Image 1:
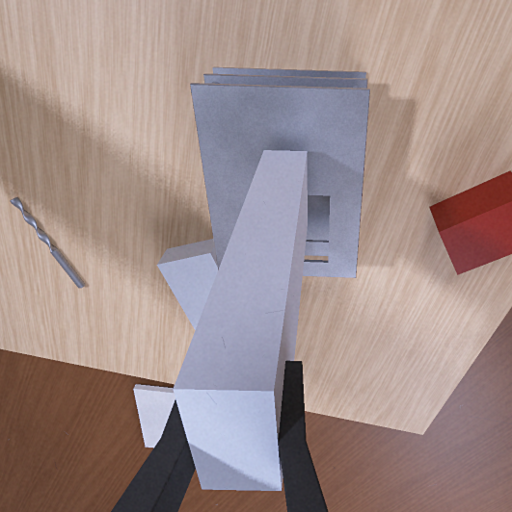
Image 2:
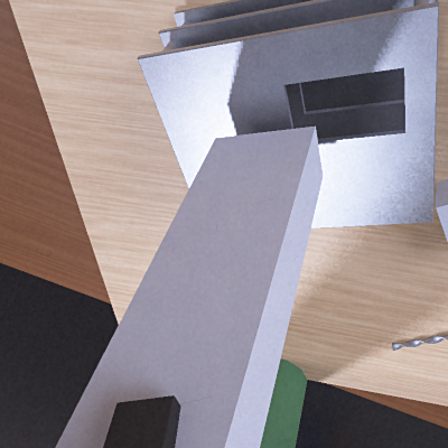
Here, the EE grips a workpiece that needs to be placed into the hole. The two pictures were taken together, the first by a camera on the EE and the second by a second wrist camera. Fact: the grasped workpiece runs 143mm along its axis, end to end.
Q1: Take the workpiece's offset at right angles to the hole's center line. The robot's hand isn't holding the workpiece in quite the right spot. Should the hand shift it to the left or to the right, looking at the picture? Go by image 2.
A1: It should shift it to the right.
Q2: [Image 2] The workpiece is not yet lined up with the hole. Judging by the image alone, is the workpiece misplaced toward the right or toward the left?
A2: Toward the left
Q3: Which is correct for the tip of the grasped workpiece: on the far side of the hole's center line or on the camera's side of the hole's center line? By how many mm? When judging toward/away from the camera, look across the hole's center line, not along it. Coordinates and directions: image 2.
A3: 20.9 mm to the far side
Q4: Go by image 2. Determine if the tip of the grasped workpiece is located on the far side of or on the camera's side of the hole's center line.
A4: Far side
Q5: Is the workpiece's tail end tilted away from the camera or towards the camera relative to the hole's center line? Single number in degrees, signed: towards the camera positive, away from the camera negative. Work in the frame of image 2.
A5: +1
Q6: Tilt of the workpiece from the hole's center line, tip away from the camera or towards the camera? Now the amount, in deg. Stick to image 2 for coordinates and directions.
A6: 1° away
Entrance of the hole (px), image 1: (307, 230)
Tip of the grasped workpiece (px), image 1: (286, 189)
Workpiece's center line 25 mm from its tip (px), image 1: (282, 212)
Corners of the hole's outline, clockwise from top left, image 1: (285, 194), (330, 195), (328, 262), (287, 261)
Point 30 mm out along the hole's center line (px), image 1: (303, 259)
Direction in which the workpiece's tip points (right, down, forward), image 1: [0.01, -0.59, 0.81]
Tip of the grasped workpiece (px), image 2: (269, 157)
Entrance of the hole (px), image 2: (345, 109)
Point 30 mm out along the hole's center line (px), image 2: (335, 154)
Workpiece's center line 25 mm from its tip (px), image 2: (255, 195)
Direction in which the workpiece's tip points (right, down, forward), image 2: [0.21, -0.76, 0.62]
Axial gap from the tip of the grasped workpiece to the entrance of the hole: 11.2 mm
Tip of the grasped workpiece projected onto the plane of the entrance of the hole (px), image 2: (275, 141)
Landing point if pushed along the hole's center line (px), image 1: (289, 180)
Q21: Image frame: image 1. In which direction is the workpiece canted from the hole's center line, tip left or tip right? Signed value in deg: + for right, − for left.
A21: -1
